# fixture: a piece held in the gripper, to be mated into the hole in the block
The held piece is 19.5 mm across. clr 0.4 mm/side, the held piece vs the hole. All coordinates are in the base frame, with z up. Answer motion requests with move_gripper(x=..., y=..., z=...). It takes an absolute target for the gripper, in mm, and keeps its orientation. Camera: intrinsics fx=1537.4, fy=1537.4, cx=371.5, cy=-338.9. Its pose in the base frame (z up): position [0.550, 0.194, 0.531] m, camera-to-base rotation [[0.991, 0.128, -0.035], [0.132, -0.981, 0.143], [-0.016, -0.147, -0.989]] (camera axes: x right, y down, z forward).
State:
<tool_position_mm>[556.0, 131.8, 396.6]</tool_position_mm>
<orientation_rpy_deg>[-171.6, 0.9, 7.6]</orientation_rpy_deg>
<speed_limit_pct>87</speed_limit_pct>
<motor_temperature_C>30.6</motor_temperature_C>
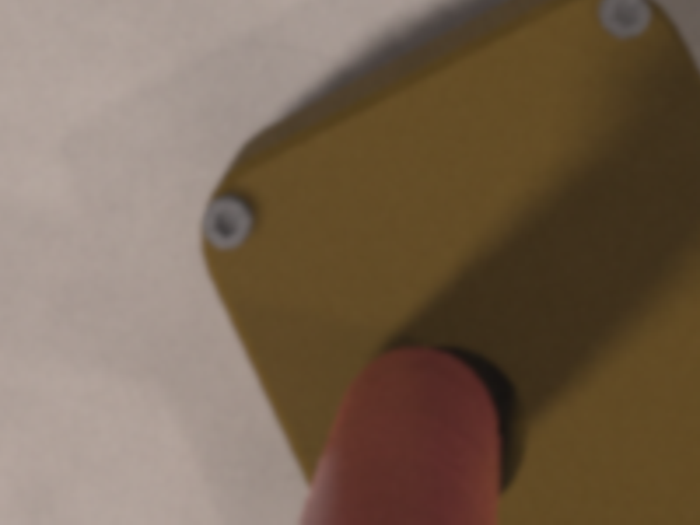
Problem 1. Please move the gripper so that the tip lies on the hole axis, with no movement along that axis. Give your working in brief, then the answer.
Now at [556.0, 131.8, 396.6]
Move by [3.8, -1.0, 0.0]
x: 556.0 + 3.8 = 559.8
y: 131.8 - 1.0 = 130.8
z: 396.6 + 0.0 = 396.6
Final answer: move_gripper(x=559.8, y=130.8, z=396.6)
